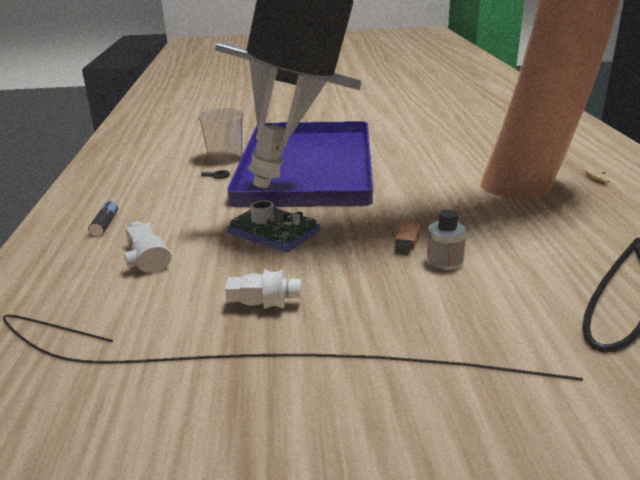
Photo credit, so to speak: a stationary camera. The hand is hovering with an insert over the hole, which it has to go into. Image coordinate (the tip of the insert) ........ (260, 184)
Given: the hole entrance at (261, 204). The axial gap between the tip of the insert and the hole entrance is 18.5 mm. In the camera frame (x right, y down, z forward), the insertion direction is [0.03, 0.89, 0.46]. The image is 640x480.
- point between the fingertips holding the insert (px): (271, 142)
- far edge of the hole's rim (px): (261, 201)
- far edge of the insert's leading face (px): (260, 181)
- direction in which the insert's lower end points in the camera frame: [-0.26, 0.88, 0.40]
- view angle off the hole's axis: 66 degrees
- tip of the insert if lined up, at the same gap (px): (260, 185)
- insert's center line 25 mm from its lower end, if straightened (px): (258, 158)
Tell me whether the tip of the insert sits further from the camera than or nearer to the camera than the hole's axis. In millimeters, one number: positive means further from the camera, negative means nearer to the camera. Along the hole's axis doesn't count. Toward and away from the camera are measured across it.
+3.0
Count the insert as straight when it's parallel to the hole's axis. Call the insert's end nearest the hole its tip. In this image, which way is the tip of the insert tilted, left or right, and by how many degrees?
Left, 17 degrees
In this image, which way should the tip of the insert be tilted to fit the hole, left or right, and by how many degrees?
Right, 17 degrees
